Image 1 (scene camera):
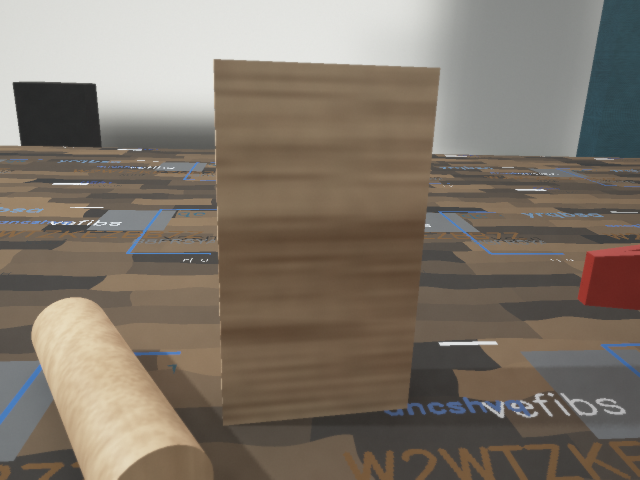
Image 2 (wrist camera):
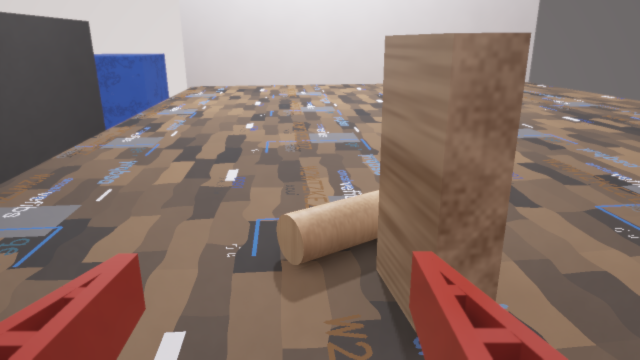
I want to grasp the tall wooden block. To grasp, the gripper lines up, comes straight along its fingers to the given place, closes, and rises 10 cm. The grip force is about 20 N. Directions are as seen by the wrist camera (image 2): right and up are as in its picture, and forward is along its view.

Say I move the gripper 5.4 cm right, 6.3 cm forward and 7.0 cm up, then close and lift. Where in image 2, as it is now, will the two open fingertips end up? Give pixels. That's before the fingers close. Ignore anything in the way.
(358, 52) and (523, 51)

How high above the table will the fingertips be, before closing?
10.1 cm

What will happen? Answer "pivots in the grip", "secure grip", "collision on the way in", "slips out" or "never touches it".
secure grip
